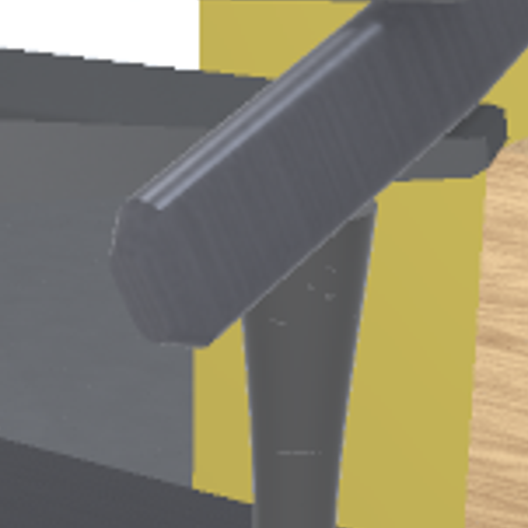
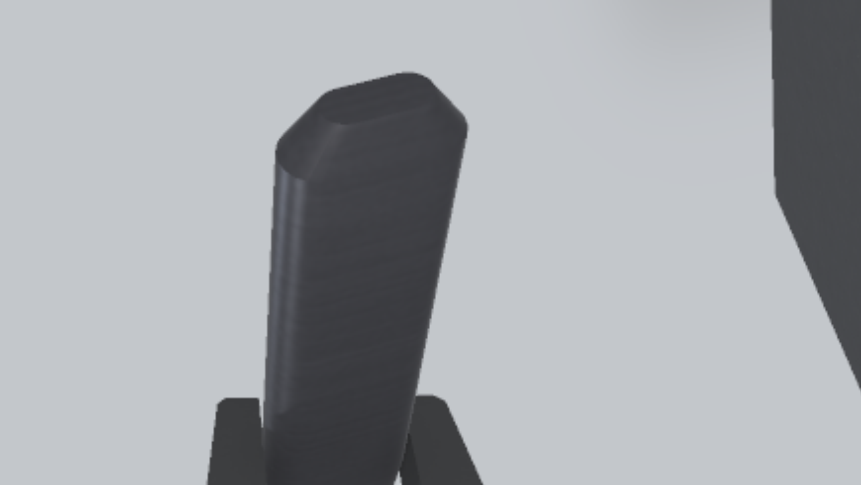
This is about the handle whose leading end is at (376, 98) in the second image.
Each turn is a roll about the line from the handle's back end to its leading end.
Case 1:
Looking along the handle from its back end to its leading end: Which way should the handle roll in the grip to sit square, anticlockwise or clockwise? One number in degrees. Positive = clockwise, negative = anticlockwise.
-17
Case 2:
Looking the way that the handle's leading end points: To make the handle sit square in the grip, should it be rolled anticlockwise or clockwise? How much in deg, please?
17° anticlockwise
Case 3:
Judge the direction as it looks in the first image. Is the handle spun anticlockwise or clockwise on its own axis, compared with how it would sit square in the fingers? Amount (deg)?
17° anticlockwise
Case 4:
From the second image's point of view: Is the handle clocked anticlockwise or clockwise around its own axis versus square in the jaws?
anticlockwise
